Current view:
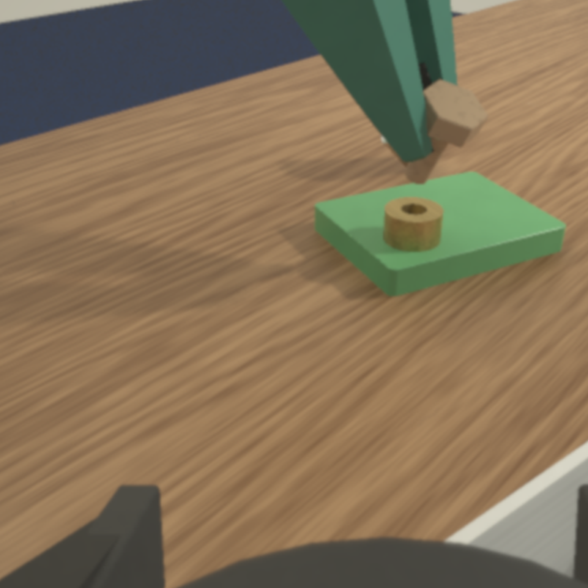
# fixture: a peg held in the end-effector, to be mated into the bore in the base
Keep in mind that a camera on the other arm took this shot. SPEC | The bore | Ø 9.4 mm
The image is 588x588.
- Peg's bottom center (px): (415, 175)
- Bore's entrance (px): (414, 209)
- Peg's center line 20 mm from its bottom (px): (439, 133)
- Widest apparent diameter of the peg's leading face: 24 px
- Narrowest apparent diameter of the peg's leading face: 15 px
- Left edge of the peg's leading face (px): (404, 171)
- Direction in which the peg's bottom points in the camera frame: [-0.32, 0.57, 0.76]
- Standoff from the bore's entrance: 12.2 mm
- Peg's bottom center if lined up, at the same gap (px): (416, 177)
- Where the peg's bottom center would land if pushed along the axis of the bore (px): (413, 207)
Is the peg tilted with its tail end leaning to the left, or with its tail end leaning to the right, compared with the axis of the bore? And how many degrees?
Right, 20 deg
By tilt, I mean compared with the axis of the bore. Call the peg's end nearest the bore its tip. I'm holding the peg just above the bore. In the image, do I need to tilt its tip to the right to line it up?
Yes
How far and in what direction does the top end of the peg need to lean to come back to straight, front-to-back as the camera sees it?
19° away from the camera
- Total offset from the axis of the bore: 1.4 mm
